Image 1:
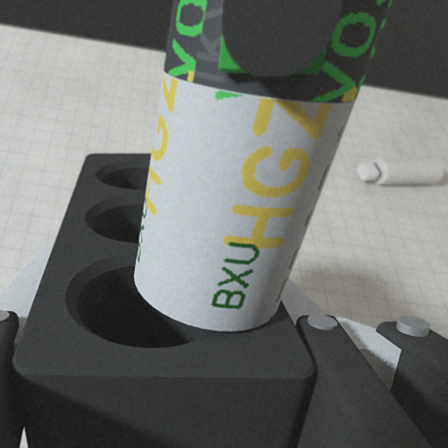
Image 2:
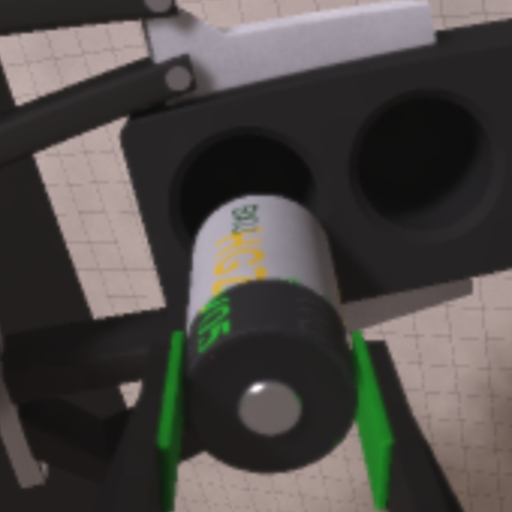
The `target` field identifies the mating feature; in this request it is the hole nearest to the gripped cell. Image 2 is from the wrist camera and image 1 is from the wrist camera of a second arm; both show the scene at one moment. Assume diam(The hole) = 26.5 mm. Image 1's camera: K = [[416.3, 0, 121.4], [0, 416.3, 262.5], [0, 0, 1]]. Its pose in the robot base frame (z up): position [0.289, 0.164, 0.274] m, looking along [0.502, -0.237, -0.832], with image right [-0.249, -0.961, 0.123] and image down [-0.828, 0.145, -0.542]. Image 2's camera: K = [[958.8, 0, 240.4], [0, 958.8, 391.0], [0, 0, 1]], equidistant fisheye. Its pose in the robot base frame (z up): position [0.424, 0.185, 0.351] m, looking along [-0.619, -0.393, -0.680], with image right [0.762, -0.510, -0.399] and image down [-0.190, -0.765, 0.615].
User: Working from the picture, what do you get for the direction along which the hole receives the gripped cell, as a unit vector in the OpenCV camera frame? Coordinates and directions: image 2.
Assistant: [0.00, -0.45, 0.89]
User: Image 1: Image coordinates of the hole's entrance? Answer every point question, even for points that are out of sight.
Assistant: (148, 292)
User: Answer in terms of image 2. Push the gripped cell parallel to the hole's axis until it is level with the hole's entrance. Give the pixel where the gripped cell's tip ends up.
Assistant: (261, 254)
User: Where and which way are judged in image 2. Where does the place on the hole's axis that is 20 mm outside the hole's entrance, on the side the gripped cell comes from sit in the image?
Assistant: (250, 237)
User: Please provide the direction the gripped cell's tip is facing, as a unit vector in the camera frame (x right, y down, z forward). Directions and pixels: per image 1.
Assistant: [-0.10, 0.85, 0.52]
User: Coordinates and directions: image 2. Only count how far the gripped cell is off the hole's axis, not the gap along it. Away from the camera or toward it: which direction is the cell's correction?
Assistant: Toward the camera.
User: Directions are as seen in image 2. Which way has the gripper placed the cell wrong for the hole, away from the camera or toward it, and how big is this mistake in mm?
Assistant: Away from the camera, 10.1 mm.
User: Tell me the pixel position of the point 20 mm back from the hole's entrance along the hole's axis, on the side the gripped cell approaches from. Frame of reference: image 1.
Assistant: (151, 188)
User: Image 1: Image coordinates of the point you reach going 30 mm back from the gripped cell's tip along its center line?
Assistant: (247, 115)
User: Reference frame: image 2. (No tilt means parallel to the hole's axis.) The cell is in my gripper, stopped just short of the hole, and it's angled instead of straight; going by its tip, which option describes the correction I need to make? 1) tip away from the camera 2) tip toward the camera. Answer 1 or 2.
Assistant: 1
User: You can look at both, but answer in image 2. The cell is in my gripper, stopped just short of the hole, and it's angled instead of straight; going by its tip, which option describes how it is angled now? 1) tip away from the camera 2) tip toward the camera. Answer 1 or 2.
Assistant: 2
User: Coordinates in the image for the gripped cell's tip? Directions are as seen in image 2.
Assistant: (261, 257)
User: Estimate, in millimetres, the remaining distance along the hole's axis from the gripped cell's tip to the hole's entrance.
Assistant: 1.5 mm
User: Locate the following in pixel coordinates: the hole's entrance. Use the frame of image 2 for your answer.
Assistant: (248, 205)
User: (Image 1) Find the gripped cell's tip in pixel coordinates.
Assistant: (204, 285)
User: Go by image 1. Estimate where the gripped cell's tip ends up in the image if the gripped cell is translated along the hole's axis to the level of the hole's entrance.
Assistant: (203, 292)
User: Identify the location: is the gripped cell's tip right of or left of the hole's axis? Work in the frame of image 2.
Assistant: Right
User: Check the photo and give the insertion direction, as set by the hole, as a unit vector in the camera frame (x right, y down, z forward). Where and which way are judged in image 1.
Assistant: [0.01, 0.87, 0.50]
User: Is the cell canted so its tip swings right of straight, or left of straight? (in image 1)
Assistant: Left
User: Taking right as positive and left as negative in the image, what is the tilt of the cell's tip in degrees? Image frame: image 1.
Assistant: -6.5°
